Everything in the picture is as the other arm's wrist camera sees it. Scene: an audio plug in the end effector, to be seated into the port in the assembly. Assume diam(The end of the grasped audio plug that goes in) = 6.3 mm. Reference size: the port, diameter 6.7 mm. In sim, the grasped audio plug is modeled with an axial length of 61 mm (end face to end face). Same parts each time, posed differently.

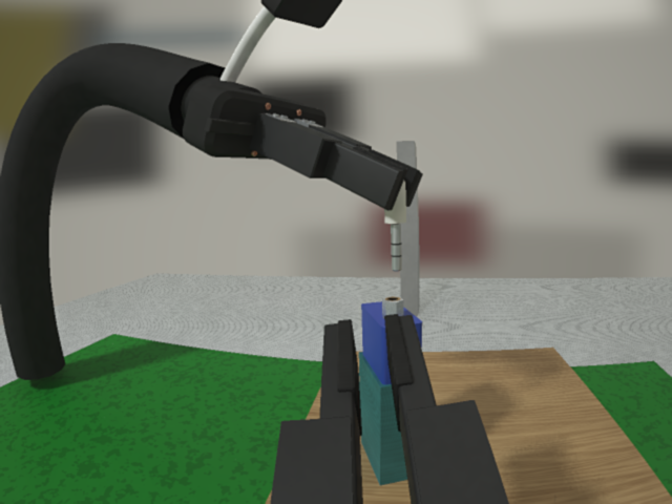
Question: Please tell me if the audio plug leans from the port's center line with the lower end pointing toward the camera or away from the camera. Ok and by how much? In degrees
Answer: 0 degrees

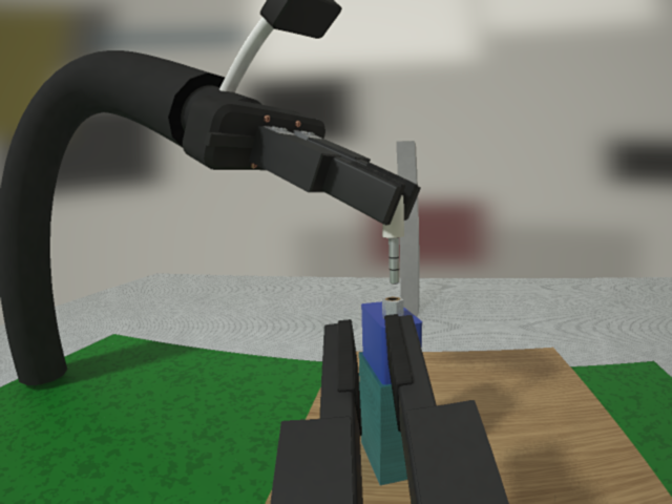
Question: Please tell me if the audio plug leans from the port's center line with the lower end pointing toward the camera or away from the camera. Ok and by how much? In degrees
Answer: 0 degrees

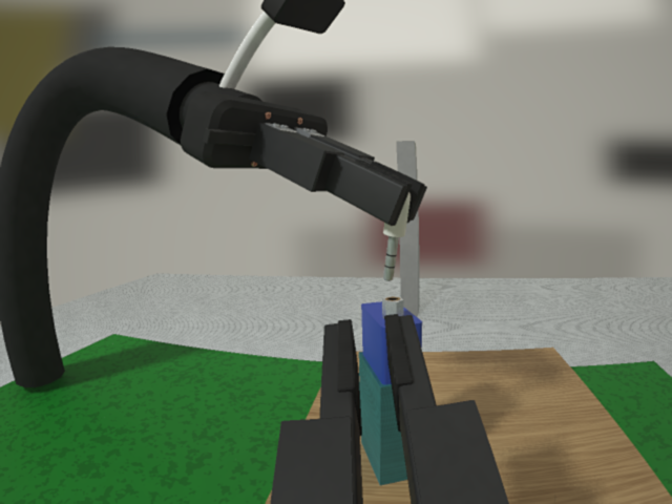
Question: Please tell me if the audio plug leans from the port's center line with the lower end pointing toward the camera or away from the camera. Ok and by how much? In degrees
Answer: 9 degrees away

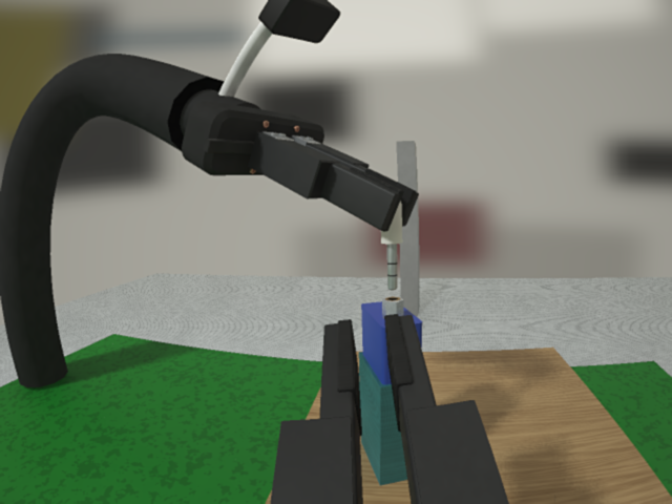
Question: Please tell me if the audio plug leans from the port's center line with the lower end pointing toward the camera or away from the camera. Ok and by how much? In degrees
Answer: 0 degrees

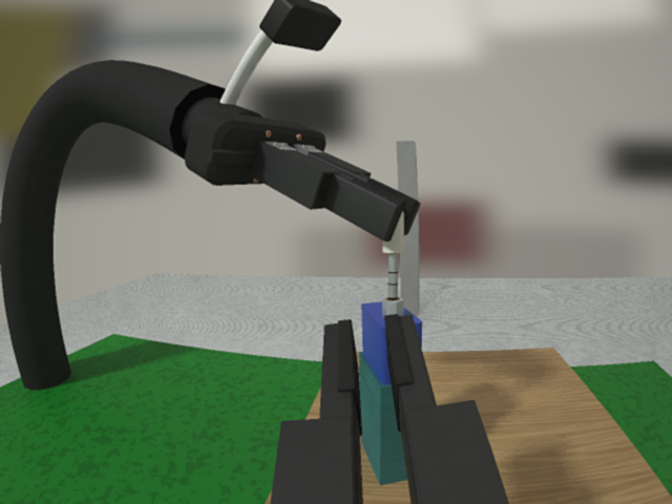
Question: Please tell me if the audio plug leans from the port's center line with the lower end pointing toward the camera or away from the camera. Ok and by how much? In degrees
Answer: 1 degree toward

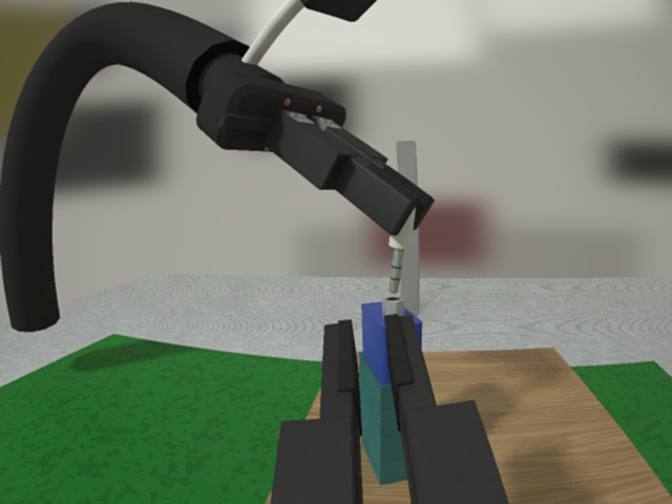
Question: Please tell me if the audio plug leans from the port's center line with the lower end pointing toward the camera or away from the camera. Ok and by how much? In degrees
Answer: 5 degrees away

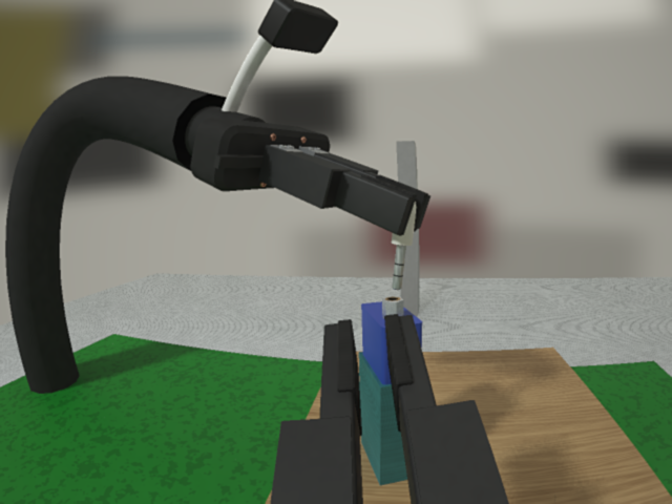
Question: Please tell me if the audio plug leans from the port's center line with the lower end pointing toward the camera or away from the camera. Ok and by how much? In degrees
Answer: 1 degree away

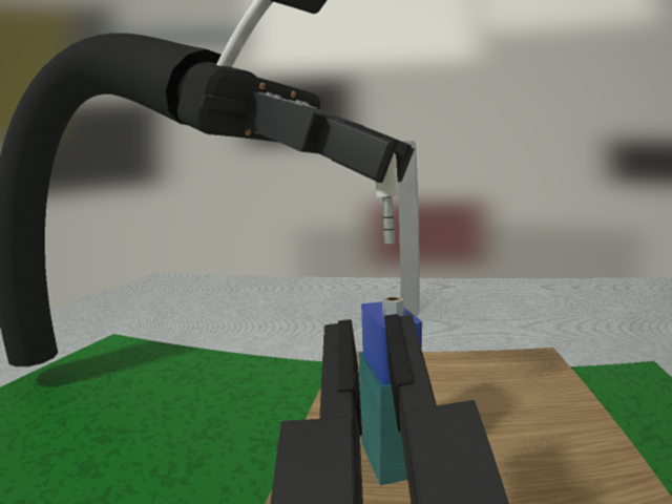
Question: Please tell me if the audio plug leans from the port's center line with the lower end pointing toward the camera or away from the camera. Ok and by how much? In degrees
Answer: 3 degrees away
